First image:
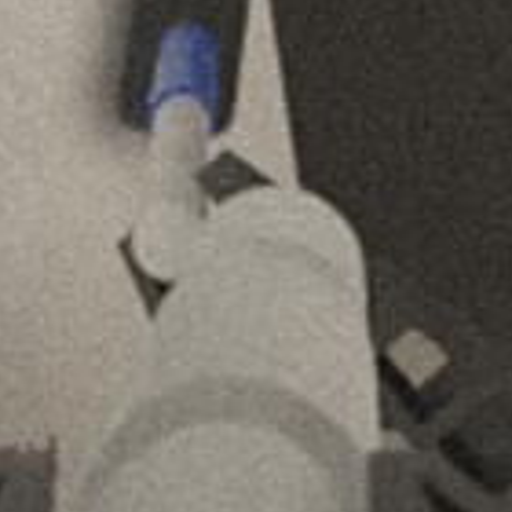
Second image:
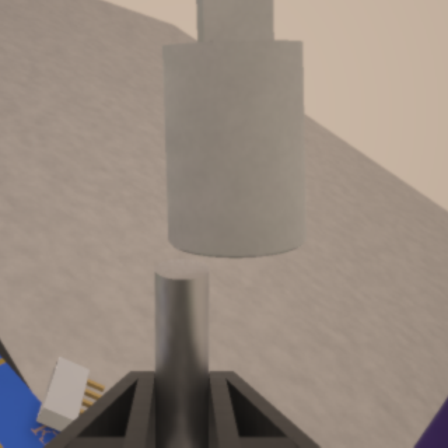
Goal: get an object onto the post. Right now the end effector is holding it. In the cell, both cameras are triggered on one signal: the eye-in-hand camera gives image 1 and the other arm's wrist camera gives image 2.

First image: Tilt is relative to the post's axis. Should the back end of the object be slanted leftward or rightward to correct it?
It should be slanted rightward.
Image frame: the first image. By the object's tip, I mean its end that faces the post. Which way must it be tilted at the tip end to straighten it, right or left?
left
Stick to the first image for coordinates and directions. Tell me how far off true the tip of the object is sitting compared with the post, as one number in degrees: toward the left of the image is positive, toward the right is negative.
-4°
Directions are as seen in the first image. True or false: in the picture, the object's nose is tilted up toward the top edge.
False
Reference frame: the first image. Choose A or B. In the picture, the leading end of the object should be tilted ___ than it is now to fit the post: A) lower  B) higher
B
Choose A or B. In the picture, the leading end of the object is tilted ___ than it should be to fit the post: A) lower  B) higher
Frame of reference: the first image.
A
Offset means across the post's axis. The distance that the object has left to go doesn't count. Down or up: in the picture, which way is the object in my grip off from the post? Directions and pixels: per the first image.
down
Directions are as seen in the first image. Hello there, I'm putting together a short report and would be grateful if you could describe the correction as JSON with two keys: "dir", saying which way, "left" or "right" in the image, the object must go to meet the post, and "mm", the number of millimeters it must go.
{"dir": "left", "mm": 10.5}
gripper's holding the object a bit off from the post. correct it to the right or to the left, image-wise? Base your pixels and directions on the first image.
to the left
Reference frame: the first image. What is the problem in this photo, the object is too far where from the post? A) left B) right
B
